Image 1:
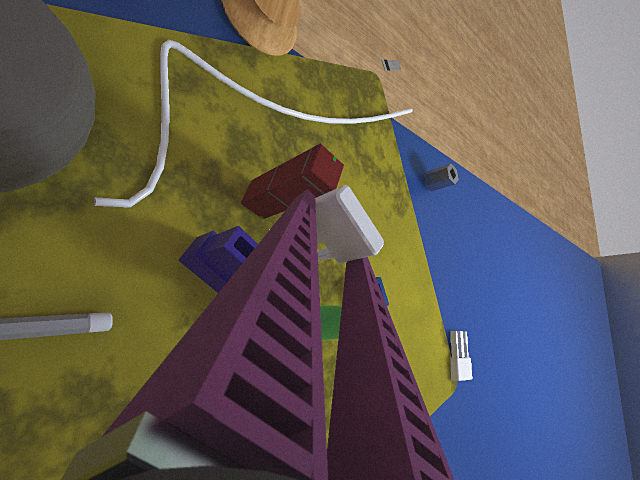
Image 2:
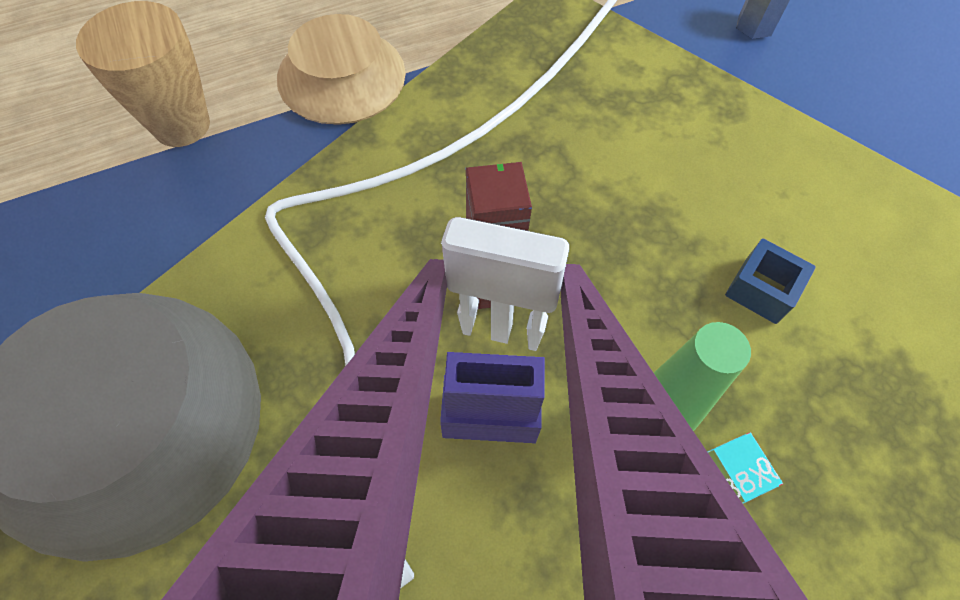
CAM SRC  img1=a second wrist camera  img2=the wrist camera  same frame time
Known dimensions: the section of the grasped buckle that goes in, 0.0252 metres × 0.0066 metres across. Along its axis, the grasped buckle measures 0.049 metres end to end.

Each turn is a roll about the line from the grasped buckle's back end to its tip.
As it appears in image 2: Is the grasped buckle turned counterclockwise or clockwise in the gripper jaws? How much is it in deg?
12 deg clockwise

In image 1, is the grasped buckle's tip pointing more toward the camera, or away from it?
away

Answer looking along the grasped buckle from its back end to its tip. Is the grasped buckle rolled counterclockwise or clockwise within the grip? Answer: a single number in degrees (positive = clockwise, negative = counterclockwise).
12
